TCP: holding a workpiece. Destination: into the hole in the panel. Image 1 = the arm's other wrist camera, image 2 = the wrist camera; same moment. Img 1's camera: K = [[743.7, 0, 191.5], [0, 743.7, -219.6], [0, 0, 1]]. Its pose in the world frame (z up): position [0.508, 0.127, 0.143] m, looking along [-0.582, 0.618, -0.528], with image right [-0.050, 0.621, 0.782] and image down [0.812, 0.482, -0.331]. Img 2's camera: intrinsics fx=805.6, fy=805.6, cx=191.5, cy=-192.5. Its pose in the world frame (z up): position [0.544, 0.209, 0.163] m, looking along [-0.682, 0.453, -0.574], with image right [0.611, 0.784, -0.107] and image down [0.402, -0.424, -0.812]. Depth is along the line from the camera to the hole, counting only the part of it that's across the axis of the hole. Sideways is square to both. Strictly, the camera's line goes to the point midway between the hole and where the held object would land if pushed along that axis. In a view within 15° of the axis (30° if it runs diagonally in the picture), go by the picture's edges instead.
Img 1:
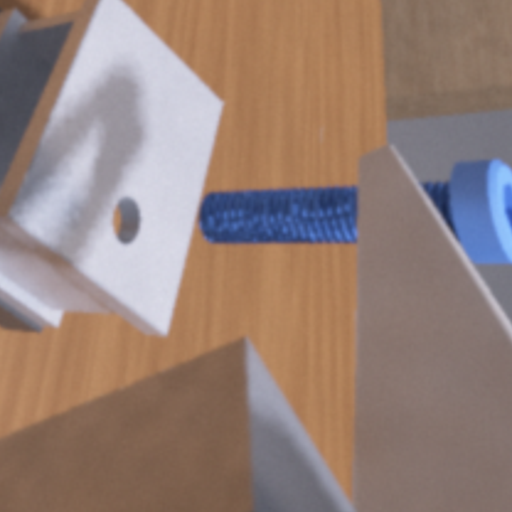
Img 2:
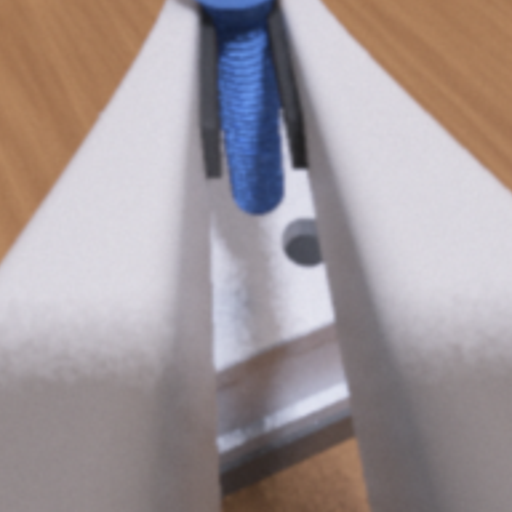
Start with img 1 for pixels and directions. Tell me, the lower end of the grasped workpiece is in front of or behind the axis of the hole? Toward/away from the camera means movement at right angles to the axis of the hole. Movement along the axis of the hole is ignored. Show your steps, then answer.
Img 1: tip at (210, 217), hole at (126, 220)
Img 2: tip at (258, 190), hole at (306, 241)
Let g be the gap along the axis, d the offset away from img 1's camera, and s the offset downward in img 1
s ≈ -0.1 mm
In img 1 it looks 14.5 mm out along the axis: 0.73 g + 0.68 d = 14.5
In img 2 it looks -6.3 mm across the axis (right is positive): 0.67 d + 0.75 s = -6.3
Solving: g = 28.5 mm, d = -9.3 mm
So: in front
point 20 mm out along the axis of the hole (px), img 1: (205, 218)
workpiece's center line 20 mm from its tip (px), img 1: (310, 215)
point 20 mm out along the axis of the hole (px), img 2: (302, 176)
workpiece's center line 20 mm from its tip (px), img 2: (249, 105)
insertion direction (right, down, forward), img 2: [0.11, 0.81, 0.57]
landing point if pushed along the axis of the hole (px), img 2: (269, 285)
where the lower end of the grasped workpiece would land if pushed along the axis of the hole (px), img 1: (93, 220)
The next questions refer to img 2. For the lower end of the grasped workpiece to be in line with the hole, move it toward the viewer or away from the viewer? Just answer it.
away
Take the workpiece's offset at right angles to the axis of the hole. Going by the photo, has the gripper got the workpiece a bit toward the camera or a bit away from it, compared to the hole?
A bit toward the camera, 6.7 mm.
